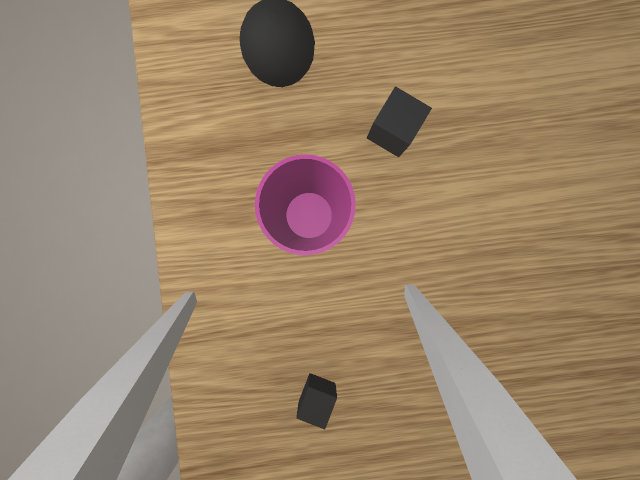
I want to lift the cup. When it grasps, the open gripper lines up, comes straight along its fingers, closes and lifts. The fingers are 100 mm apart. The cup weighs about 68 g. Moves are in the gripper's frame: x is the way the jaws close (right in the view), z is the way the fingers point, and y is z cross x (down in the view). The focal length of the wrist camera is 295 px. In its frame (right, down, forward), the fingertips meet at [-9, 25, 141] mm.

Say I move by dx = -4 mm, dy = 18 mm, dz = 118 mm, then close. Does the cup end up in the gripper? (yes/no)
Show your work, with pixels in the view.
Open fingertips: [243, 222] and [360, 218]
Their height above the table: 73 mm
Way in: clear.
The fingers overlap it by 23 mm from their tips.
Width at the pads: 72 mm
Once gripped, the pads press on it about 20° from head-on.
Weight: about 68 g
Center of mass: [307, 211]
The pads can hold that.
Answer: yes

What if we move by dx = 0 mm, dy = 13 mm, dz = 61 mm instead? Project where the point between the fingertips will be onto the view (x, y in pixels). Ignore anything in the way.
[305, 250]

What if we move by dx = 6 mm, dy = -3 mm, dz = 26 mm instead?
[311, 257]
